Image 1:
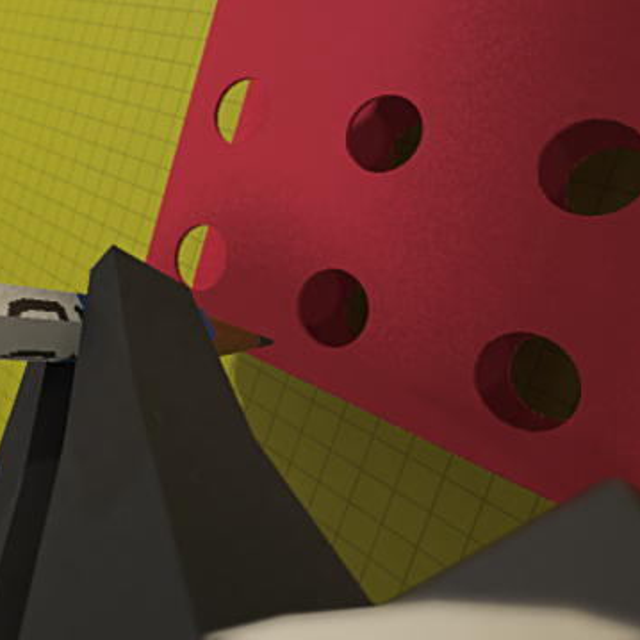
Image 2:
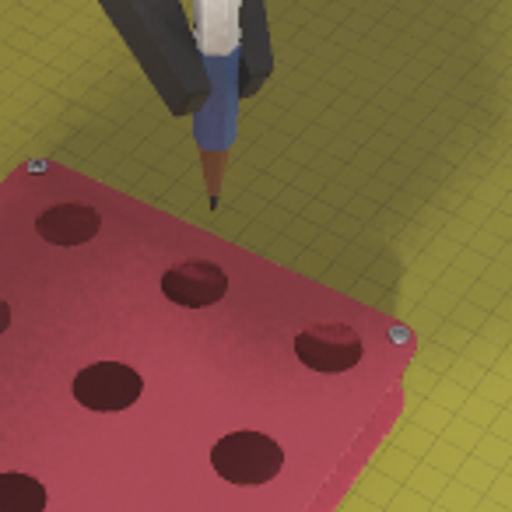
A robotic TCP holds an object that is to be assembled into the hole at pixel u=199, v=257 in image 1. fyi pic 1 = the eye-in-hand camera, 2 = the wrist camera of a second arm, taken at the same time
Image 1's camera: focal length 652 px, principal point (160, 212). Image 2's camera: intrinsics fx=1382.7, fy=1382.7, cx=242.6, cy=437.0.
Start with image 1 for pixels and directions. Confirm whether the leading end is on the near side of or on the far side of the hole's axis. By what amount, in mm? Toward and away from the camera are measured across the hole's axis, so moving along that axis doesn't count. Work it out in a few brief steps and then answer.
Image 1: leading end at (271, 342), hole at (199, 257)
Image 2: leading end at (213, 209), hole at (328, 346)
Let g be the gap along the axis, d the offset away from image 1's camera, and s the offset downward in image 1
s ≈ 17.3 mm
In image 1 it looks -16.2 mm out along the axis: 0.63 g + 0.77 d - 0.06 s = -16.2
In image 2 it looks -32.3 mm across the axis (right is positive): 0.99 d + 0.15 s = -32.3
Solving: g = 19.0 mm, d = -35.2 mm
So: 35.2 mm to the near side
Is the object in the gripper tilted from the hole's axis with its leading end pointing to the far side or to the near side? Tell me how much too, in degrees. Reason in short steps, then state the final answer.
If it were straight, the object would be seen about 33° from end-on
It's seen about 33° from end-on
Its rear end leans 33 - 33 = 0°
So: 0°
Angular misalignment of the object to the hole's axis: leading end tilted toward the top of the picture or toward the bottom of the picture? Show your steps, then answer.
Leading end at (271, 342)
50 mm back along its center line: (76, 328)
If it were straight, that would be at (76, 342)
The difference has a component of 14.4 px toward the top of the picture
At about 7.22 px/mm, that's 14.4 / 7.22 = 2.0 mm
Its rear end leans asin(2.0 / 50) = 2° that way, so its leading end points toward the bottom of the picture
So: down
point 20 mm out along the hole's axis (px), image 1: (146, 249)
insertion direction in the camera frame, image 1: [0.67, 0.14, 0.73]
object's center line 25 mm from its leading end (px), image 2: (214, 134)
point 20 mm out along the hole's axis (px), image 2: (335, 291)
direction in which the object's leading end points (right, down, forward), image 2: [-0.03, 0.56, 0.83]
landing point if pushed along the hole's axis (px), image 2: (212, 263)
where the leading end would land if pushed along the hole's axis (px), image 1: (319, 341)
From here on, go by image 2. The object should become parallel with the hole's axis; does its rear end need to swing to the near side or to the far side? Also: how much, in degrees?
2° to the far side
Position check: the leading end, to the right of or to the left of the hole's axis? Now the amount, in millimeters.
30.6 mm left
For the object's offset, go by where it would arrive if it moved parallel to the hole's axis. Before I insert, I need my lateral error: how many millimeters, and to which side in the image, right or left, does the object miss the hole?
30.6 mm, left
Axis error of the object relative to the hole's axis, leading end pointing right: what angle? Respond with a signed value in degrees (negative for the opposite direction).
0
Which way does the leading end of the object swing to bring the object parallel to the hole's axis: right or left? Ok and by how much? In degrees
0°
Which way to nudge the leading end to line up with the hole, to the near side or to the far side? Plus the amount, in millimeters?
24.7 mm to the near side
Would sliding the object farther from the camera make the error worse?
Yes
